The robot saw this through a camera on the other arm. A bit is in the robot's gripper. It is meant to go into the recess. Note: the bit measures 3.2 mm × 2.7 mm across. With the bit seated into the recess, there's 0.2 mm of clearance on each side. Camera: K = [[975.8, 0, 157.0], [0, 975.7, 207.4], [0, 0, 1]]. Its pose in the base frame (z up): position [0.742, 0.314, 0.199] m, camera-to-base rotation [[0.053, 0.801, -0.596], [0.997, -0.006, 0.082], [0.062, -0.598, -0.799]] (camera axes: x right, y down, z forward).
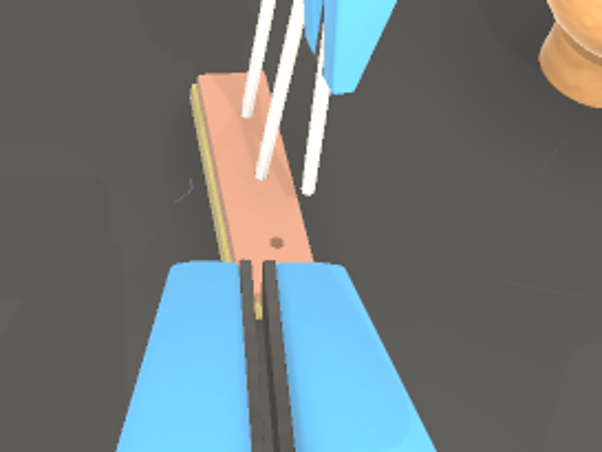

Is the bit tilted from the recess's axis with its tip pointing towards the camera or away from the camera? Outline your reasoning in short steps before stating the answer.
Tip at [307, 190]
30 mm back along its center line: [319, 106]
If it were straight, that would be at [334, 102]
The difference has a component of 6.9 px towards the camera
At about 3.44 px/mm, that's 6.9 / 3.44 = 2.0 mm
Its top leans asin(2.0 / 30) = 4° that way, so its tip points away from the camera
So: away
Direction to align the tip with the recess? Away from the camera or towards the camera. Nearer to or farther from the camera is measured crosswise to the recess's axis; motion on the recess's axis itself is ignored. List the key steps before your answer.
Tip at [307, 190], recess at [276, 242]
Gap along the axis ≈ 11.3 mm
Pushed straight in, it lands at [299, 219]
Its miss has a component of 28.5 px away from the camera
Scale that way ≈ 3.32 px/mm
Offset = 28.5 / 3.32 = 8.6 mm
So: towards
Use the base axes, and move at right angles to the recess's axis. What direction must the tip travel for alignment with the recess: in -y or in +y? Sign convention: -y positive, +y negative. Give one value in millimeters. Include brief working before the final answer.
Move right ≈ -3.6 mm, along [0.35, 0.94, 0.00]
Move away from the camera ≈ -8.6 mm, along [-0.94, 0.35, 0.00]
y: -3.6 × 0.94 + -8.6 × 0.35 = -6.4 mm
So: 6.4
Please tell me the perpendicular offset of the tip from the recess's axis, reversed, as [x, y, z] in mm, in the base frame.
[6.8, -6.4, 0.0]
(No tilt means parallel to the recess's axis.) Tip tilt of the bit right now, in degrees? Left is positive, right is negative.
-5°
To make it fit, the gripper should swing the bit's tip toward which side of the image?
Left
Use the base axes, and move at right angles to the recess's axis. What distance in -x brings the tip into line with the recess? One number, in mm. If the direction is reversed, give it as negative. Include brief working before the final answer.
Move right ≈ -3.6 mm, along [0.35, 0.94, 0.00]
Move away from the camera ≈ -8.6 mm, along [-0.94, 0.35, 0.00]
x: -3.6 × 0.35 + -8.6 × -0.94 = 6.8 mm
So: -6.8
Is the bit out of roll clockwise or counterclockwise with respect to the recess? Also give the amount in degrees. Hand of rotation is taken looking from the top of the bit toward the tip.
Hard to tell from this view: somewhere between 9° clockwise and 39° counterclockwise. I'd look again from closer, or from another side.
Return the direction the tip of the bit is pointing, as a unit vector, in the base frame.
[-0.03, 0.11, -0.99]
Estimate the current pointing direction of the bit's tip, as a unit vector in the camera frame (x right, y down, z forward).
[0.04, 0.57, 0.82]
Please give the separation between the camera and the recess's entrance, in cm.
23.4 cm
